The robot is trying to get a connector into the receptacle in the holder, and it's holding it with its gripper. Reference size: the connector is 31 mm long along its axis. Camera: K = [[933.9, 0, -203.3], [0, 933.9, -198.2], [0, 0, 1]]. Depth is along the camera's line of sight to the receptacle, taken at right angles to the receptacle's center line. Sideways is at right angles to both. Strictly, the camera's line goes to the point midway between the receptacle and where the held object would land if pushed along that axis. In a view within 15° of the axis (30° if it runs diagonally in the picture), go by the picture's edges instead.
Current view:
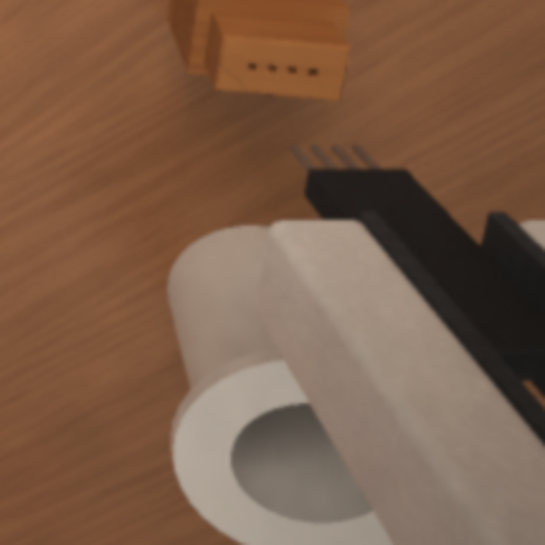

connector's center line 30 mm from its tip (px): (504, 355)

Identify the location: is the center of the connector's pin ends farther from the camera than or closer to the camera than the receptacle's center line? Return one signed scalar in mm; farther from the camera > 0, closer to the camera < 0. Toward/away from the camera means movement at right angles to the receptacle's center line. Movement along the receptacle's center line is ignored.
0.1
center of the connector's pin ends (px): (324, 146)
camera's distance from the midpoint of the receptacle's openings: 14.9 cm
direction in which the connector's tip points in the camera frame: [0.00, -0.27, 0.96]
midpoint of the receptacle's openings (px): (282, 70)
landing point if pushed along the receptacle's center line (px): (282, 71)

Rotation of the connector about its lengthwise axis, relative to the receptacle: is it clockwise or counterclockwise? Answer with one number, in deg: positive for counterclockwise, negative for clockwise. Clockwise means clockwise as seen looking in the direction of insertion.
0

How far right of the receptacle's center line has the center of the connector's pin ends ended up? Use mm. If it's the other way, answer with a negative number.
-0.1
